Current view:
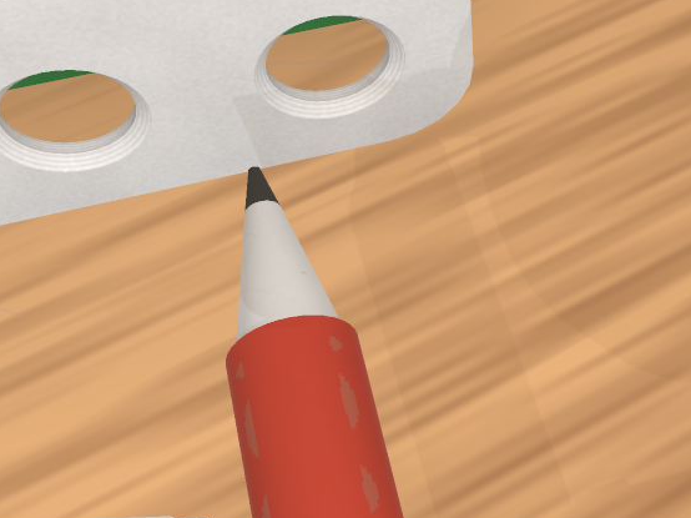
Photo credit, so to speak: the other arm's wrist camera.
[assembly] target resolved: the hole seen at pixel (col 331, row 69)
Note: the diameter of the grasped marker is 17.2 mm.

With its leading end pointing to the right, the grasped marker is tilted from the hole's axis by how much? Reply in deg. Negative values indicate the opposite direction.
-1.0

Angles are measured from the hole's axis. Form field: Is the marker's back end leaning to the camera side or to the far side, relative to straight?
The back end leans 2.3° to the camera side.

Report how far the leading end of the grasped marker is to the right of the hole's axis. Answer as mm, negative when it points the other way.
-14.3

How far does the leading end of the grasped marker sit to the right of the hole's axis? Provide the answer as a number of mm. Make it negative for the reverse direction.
-14.3
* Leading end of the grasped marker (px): (254, 170)
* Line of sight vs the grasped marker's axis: 50.7 degrees
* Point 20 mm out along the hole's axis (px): (356, 171)
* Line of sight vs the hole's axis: 49.0 degrees
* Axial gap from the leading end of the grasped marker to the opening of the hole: 16.7 mm
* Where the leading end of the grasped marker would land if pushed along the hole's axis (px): (237, 83)
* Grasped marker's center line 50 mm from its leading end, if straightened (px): (316, 491)
